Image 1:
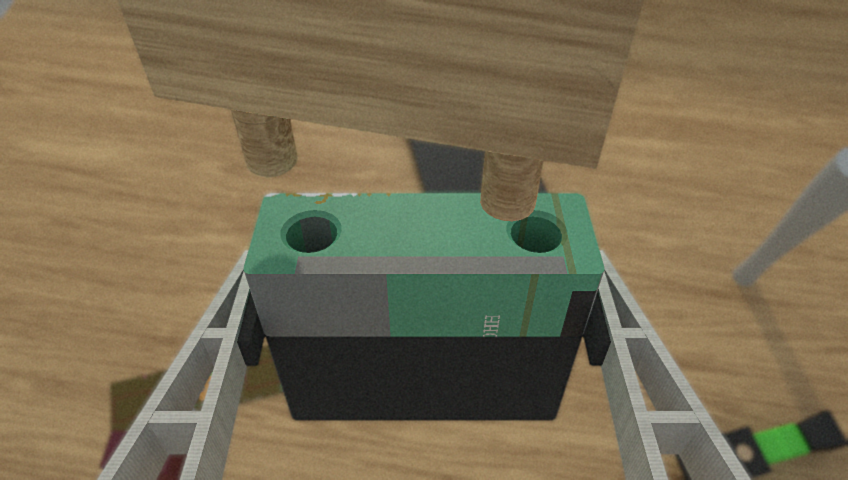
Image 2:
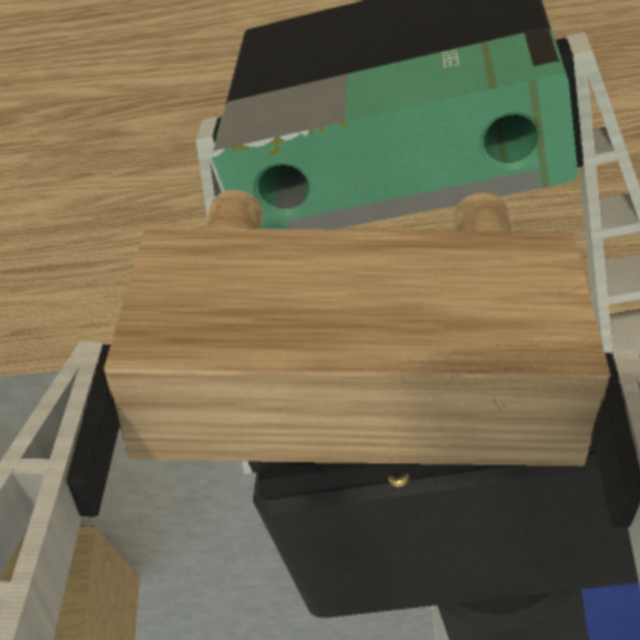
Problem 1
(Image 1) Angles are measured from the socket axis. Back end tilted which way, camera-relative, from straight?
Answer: Toward the camera.
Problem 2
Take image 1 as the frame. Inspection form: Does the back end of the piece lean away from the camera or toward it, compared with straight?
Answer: The back end leans 1.9° toward the camera.
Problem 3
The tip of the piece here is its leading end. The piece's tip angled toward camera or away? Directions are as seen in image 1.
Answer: away
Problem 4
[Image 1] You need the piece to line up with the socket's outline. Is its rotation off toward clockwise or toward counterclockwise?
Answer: It's off toward clockwise.
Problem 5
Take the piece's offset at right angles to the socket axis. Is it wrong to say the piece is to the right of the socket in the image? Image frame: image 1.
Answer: Yes
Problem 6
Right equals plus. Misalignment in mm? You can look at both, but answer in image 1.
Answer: -5.9 mm
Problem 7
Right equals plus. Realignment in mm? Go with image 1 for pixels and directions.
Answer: 5.9 mm
